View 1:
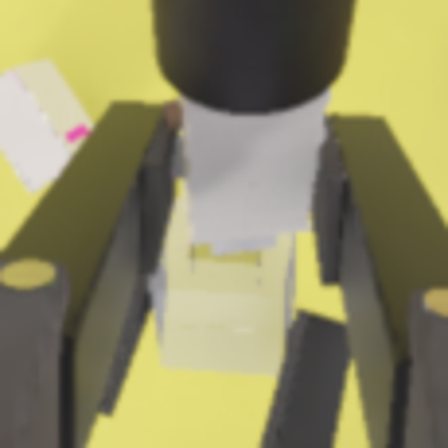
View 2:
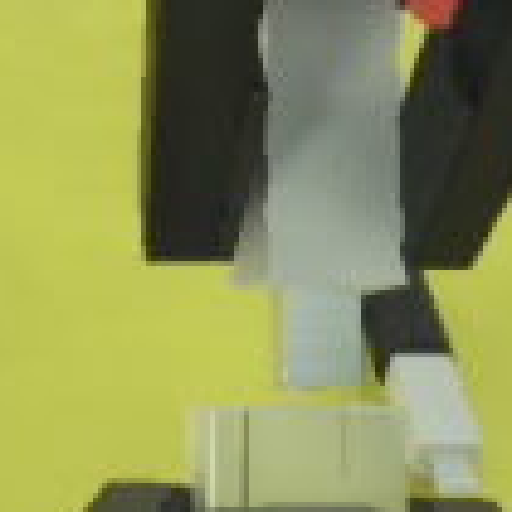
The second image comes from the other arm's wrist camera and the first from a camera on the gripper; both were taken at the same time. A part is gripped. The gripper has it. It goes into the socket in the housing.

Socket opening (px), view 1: [225, 245]
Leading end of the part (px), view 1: [242, 242]
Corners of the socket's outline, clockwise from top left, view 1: [191, 229], [261, 233], [260, 261], [189, 256]
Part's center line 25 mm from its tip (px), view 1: [246, 160]
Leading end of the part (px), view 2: [317, 387]
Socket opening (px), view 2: [293, 406]
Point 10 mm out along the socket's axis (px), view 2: [293, 329]
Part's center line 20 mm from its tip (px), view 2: [314, 234]
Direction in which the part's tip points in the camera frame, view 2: [0.01, 1.00, -0.04]
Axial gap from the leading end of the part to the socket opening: 2.5 mm
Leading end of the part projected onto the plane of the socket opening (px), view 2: [317, 406]
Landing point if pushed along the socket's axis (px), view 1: [242, 249]

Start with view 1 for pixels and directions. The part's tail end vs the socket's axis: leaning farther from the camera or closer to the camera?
Farther

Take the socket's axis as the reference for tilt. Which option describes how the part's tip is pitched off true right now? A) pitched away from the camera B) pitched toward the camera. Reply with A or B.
B

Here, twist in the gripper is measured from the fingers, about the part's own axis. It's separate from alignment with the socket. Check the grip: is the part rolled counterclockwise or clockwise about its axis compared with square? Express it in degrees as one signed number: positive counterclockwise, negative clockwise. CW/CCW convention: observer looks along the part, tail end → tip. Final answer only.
11

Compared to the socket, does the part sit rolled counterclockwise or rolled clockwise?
Counterclockwise

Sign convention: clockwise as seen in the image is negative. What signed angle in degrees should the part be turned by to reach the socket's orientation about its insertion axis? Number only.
-11

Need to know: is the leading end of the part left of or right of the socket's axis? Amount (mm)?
3.0 mm right

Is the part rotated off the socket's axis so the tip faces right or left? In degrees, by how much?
0 degrees

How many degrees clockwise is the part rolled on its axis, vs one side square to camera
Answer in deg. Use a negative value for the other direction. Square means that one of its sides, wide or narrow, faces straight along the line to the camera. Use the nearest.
-11
